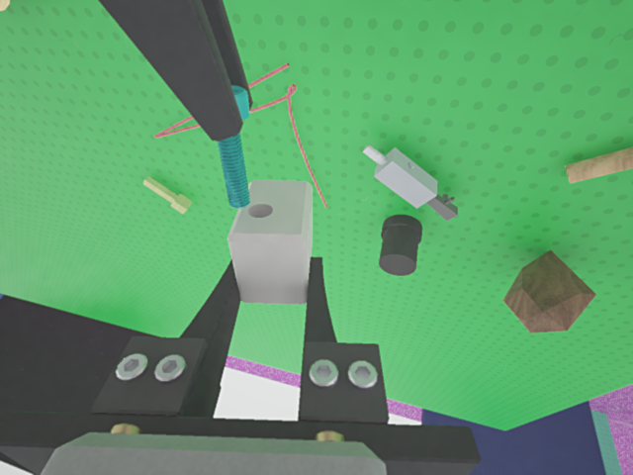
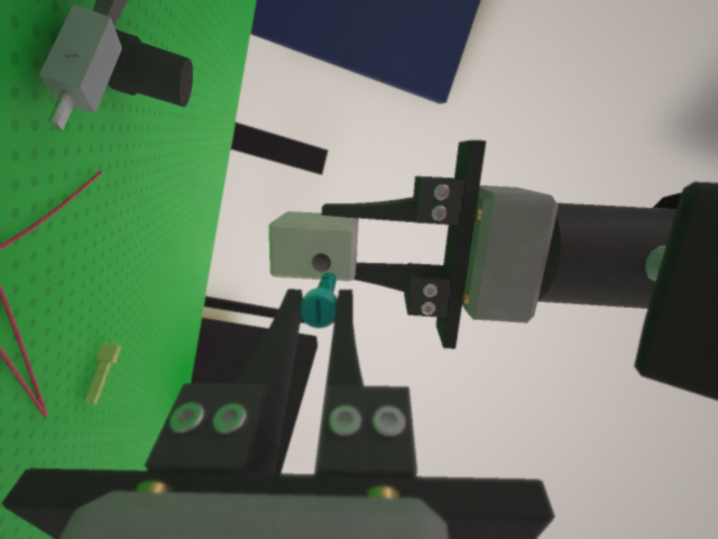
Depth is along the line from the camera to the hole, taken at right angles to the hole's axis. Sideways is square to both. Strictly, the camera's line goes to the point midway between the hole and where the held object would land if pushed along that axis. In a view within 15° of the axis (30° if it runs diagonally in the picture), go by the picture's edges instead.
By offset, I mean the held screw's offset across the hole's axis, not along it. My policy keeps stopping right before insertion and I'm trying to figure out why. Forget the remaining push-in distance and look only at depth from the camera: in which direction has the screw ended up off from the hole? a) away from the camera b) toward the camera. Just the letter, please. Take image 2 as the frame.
a
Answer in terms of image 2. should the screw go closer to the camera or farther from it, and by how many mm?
closer to the camera, 3.2 mm
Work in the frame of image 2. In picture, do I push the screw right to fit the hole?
No
